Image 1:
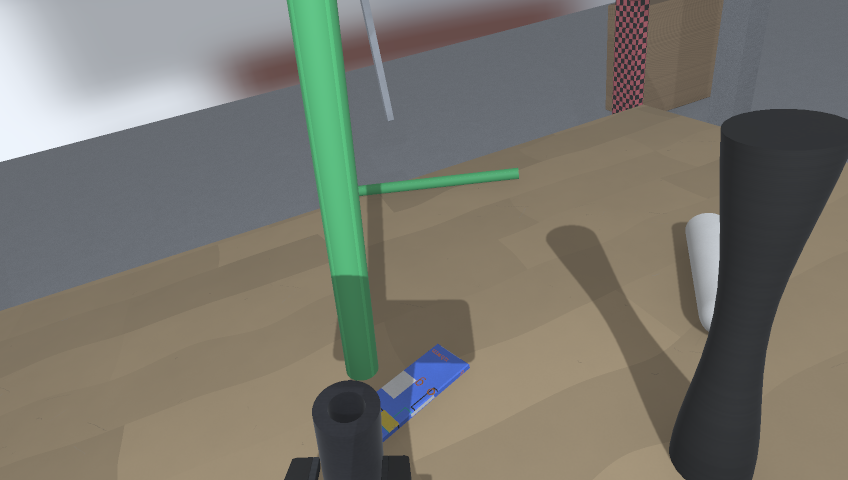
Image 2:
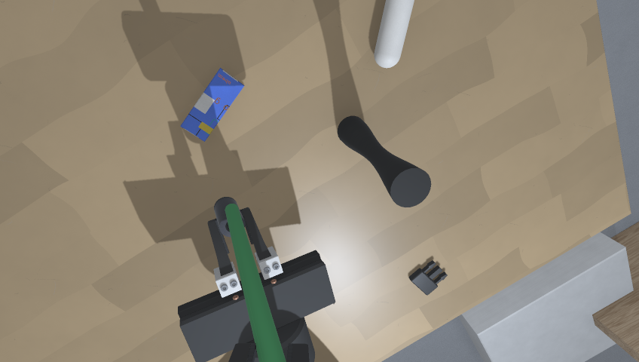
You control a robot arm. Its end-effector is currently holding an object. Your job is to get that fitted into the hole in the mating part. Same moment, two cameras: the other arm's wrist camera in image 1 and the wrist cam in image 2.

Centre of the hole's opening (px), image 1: (346, 406)
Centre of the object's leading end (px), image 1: (362, 368)
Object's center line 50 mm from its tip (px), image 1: (342, 225)
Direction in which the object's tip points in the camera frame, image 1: [0.04, 0.86, 0.50]
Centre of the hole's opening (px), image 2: (232, 225)
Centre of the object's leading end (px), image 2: (231, 209)
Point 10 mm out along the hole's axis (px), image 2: (234, 232)
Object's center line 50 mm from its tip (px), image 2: (240, 242)
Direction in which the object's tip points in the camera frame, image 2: [-0.32, -0.33, 0.88]
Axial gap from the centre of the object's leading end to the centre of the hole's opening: 0 mm
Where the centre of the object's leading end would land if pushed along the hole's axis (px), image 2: (231, 209)
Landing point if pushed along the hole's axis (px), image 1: (362, 369)
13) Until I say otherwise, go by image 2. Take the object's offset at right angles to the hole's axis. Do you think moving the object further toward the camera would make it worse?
Yes
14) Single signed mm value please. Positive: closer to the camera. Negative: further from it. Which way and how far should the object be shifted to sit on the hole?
-14
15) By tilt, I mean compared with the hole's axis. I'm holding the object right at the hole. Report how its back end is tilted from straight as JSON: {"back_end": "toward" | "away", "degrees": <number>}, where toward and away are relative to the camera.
{"back_end": "toward", "degrees": 3}
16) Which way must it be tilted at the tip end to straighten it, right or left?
left
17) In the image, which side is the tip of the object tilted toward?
Right
